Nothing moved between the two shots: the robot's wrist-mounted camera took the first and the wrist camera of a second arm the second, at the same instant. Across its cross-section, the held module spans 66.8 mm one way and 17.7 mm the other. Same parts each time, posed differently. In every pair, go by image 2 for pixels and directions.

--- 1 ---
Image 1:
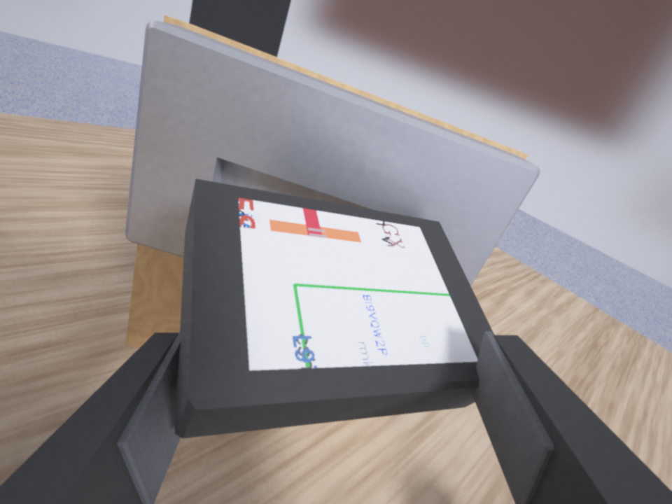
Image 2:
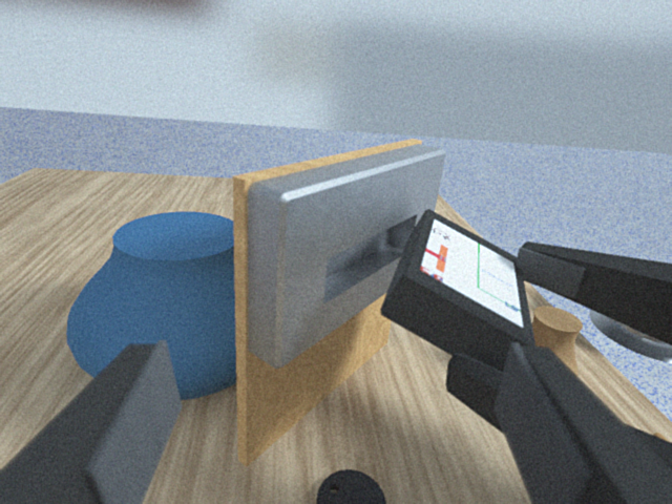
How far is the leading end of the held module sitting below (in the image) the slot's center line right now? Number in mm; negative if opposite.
-4.8
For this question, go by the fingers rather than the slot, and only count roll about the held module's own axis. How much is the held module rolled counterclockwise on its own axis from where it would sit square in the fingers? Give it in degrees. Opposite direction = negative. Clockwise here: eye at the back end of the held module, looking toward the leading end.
-24
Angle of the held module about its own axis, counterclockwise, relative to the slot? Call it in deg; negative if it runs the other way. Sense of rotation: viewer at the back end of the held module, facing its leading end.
-2
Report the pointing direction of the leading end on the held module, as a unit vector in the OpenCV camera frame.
[-0.87, -0.49, 0.07]

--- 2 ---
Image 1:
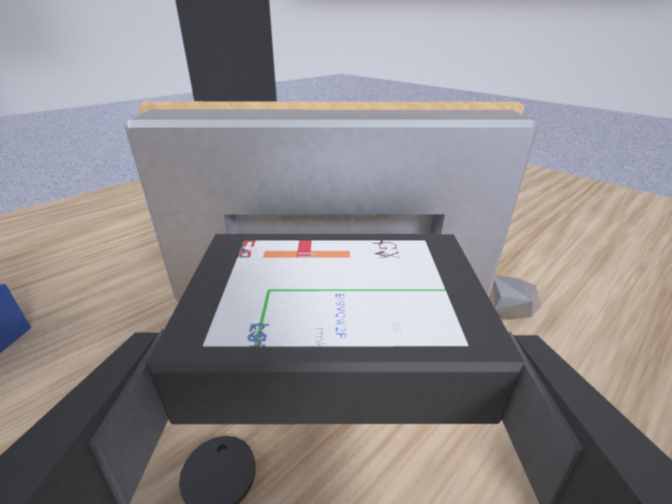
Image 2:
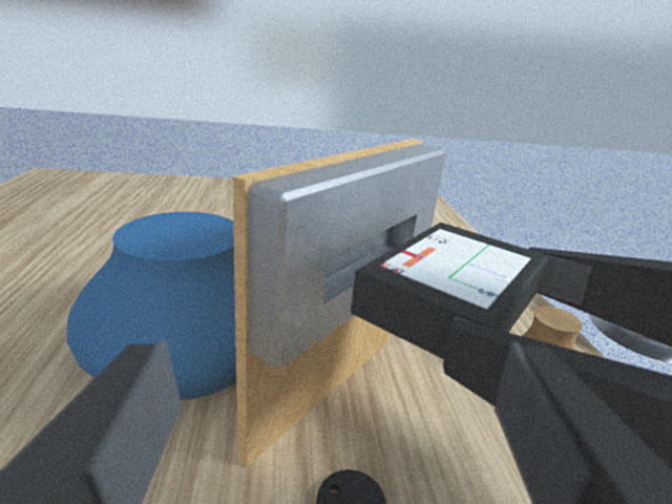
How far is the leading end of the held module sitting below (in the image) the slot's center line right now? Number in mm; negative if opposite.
-0.5
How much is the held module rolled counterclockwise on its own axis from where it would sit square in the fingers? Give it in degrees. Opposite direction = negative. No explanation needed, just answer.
0
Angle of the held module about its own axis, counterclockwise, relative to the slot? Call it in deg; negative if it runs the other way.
0
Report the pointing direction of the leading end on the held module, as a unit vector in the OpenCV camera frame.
[-0.79, -0.32, 0.52]
